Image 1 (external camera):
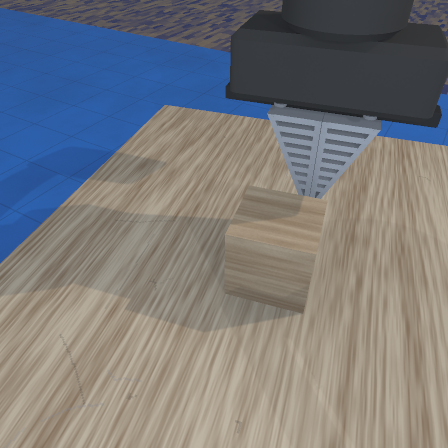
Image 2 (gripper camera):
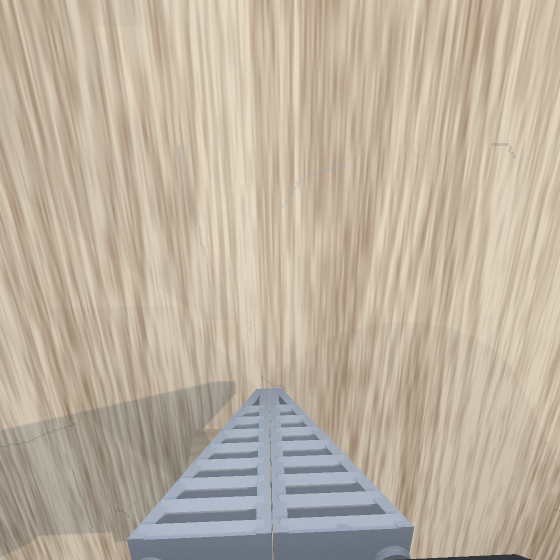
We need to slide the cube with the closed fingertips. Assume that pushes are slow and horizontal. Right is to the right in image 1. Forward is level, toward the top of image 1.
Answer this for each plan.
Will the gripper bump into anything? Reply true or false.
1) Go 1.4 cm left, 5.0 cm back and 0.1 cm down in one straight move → true
